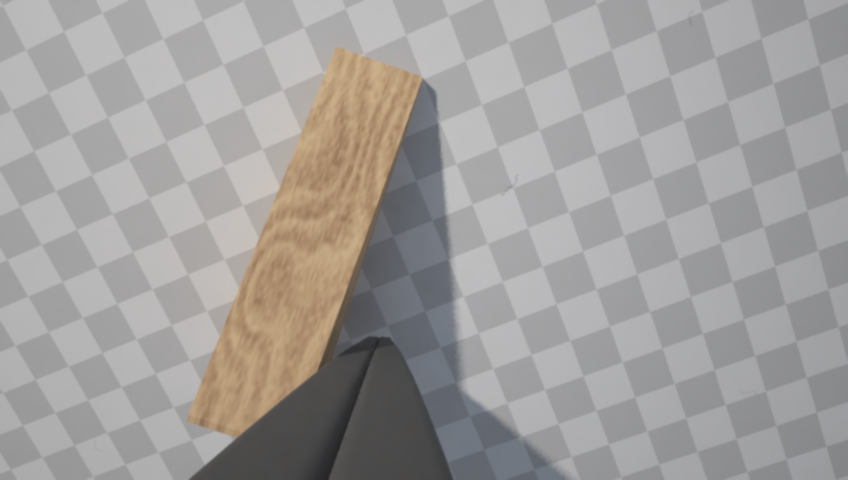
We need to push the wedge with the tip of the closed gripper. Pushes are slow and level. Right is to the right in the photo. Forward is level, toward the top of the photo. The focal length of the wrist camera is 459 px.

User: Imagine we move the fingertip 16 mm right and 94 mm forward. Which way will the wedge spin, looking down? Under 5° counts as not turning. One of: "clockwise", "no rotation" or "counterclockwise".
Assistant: no rotation
